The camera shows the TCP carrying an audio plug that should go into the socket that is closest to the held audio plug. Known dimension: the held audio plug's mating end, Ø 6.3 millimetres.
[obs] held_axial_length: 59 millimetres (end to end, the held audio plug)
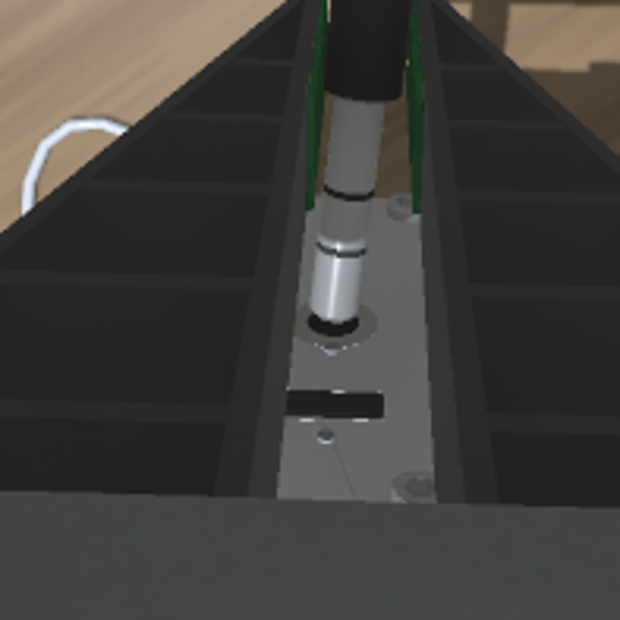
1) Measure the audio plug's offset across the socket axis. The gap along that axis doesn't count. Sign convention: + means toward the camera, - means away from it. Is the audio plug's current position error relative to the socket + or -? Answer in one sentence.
The error is -.
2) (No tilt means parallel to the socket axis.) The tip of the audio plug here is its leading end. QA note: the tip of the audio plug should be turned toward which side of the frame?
Right
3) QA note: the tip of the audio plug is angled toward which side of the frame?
Left
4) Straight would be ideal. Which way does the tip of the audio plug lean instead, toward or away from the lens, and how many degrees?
Toward the lens, 6.3°
